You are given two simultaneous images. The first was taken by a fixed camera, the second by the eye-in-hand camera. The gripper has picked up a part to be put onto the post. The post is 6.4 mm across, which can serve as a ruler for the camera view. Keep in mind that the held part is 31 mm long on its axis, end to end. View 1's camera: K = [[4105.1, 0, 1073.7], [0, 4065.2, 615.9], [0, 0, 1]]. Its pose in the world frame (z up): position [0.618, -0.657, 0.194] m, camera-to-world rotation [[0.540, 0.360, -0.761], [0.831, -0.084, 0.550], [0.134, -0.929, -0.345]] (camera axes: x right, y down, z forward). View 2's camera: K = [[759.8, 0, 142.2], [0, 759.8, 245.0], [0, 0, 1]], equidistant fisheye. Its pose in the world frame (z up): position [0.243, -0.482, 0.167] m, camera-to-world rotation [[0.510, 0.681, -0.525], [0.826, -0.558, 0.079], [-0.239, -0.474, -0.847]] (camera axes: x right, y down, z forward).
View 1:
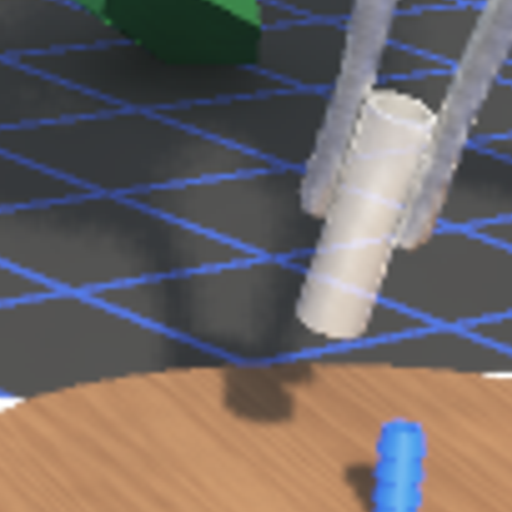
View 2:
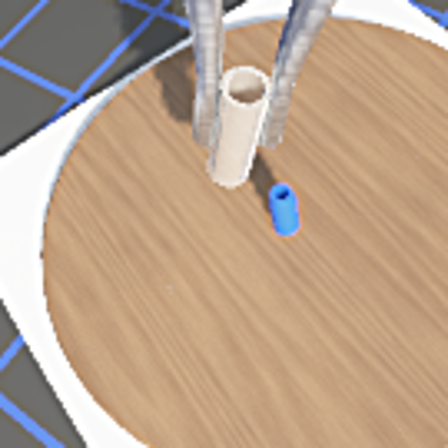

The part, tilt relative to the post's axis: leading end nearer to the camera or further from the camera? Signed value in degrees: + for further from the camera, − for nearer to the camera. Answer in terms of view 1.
10
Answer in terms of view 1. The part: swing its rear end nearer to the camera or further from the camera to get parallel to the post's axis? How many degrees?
10° further
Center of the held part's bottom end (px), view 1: (329, 322)
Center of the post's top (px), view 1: (402, 427)
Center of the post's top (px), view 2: (281, 193)
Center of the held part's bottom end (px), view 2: (228, 168)
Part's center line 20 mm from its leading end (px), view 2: (238, 120)
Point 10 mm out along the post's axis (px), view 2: (277, 168)
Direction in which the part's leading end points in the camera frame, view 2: [0.00, 0.36, 0.93]
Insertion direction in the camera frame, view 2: [0.24, 0.47, 0.85]
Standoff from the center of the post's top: 0.013 m
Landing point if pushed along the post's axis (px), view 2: (236, 201)
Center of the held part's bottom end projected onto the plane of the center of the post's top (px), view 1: (322, 419)
